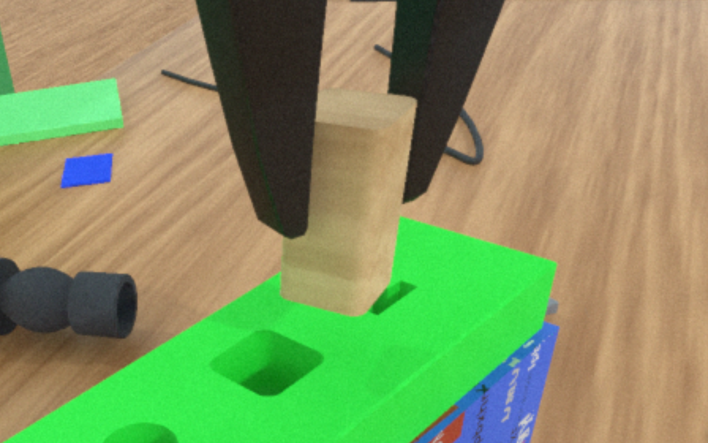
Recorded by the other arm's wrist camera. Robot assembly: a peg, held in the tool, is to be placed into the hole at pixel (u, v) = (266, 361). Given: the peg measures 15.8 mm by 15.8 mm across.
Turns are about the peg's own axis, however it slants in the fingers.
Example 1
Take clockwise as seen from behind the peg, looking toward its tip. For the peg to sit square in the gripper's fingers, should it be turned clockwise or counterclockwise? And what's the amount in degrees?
29° clockwise
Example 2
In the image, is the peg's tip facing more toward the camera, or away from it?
away
